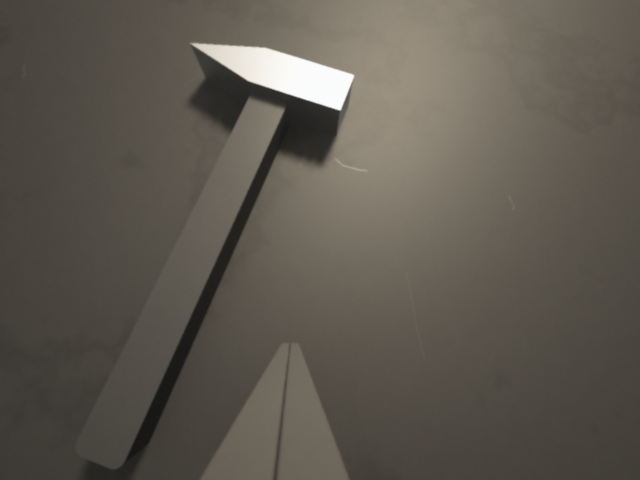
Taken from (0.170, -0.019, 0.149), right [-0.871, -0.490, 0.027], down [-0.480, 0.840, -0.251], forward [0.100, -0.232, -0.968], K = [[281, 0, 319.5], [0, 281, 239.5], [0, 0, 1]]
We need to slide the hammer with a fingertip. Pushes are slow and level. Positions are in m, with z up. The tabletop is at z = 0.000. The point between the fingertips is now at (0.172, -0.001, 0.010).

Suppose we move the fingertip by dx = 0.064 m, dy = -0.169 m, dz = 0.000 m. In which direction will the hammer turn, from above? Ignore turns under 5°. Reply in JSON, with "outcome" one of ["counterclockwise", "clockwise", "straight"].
{"outcome": "counterclockwise"}
